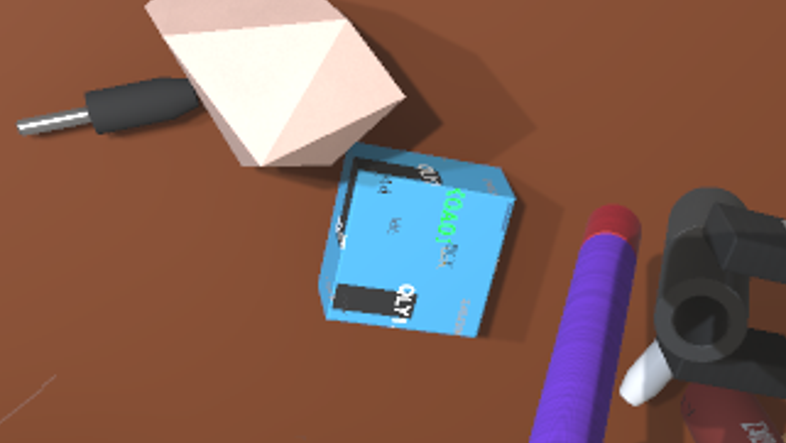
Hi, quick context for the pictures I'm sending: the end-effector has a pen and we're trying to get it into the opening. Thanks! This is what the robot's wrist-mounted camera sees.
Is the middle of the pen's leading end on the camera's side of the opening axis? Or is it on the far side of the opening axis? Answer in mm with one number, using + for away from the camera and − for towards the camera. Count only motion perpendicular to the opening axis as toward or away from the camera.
-19.5
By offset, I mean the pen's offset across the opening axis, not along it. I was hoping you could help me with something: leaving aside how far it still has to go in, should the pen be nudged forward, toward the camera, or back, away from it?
back
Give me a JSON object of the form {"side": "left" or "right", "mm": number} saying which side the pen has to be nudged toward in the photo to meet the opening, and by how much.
{"side": "right", "mm": 19.5}
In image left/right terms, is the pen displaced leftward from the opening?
Yes
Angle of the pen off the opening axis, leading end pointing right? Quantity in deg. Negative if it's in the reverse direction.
0.0
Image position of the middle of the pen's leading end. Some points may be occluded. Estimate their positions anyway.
(614, 228)
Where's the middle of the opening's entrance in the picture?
(701, 322)
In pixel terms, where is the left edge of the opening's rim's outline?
(673, 317)
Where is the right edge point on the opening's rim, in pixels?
(728, 326)
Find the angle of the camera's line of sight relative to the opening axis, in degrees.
27.3 degrees
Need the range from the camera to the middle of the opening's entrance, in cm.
30.0 cm
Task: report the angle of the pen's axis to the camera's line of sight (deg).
24.3 degrees
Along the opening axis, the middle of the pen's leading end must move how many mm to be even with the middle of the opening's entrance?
4.9 mm
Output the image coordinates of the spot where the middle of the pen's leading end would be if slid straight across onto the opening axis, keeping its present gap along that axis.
(700, 333)
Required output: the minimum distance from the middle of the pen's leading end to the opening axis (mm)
27.6 mm
